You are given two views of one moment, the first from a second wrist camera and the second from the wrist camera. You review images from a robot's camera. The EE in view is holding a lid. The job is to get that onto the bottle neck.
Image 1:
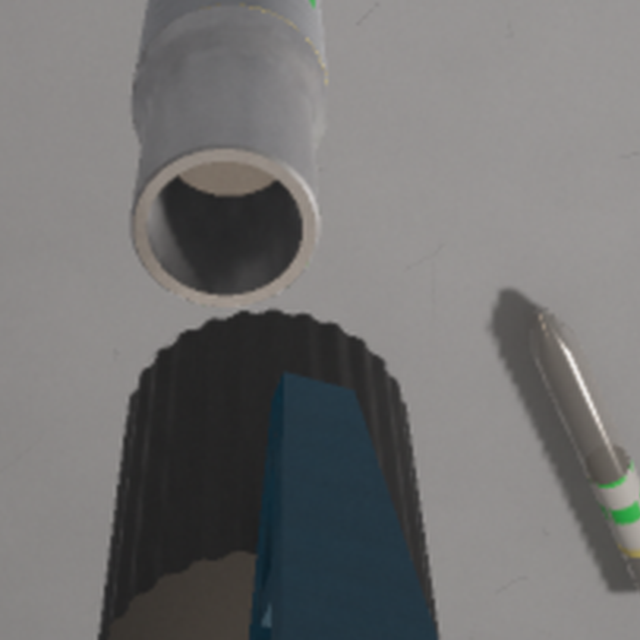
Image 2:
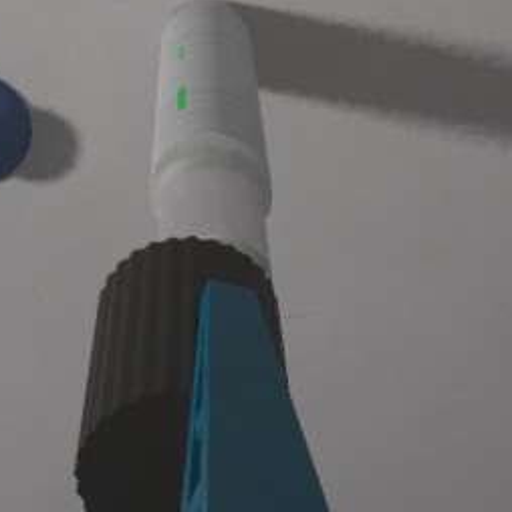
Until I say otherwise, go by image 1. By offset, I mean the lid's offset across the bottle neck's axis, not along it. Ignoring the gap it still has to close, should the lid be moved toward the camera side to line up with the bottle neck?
Yes
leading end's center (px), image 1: [266, 428]
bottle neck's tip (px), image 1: [225, 229]
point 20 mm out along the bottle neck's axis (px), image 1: [219, 364]
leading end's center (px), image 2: [188, 311]
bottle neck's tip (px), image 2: [214, 285]
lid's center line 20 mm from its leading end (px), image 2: [187, 429]
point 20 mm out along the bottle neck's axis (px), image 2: [217, 382]
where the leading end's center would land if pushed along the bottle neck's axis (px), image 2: [188, 236]
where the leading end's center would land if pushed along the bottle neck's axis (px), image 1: [265, 309]
